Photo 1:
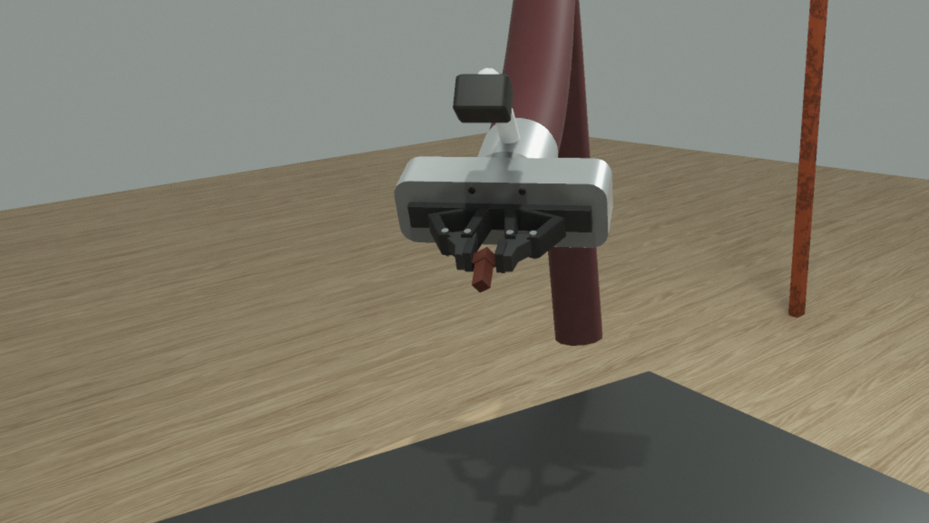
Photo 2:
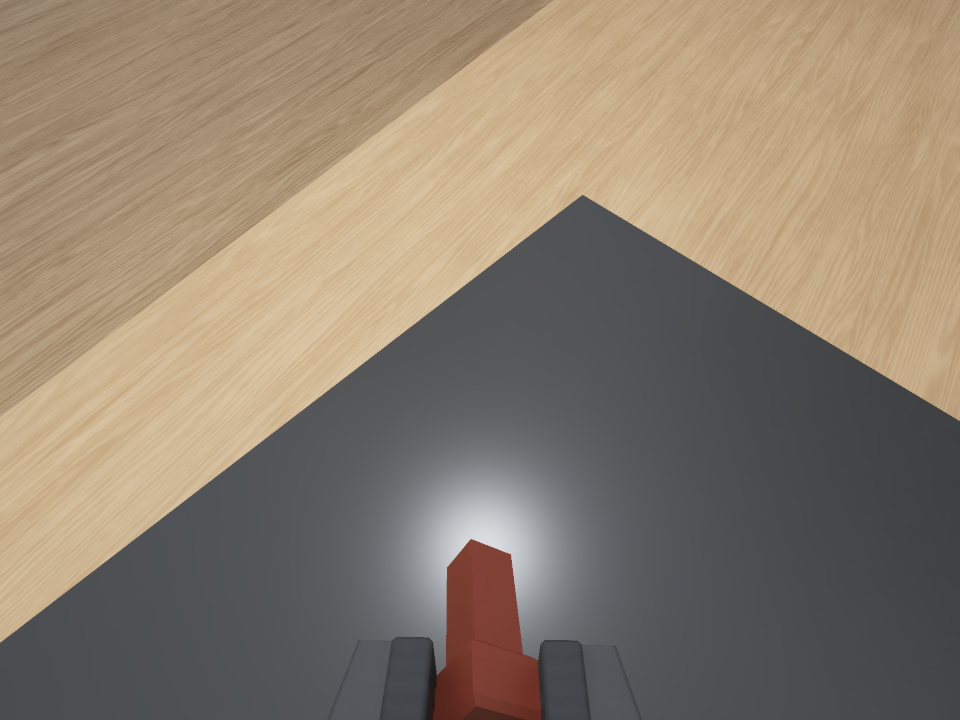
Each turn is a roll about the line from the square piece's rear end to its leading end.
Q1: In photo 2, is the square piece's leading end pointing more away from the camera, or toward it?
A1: Away
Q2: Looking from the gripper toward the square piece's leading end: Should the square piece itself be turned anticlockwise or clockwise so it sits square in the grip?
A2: Anticlockwise
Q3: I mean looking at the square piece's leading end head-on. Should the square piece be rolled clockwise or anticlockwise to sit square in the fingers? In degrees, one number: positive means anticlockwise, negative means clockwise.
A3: -31.3
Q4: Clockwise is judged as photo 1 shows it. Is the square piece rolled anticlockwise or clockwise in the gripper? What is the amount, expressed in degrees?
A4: Anticlockwise, 31.3°
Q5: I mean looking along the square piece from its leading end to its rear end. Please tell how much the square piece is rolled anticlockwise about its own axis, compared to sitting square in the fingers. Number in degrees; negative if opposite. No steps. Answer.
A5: 31.3
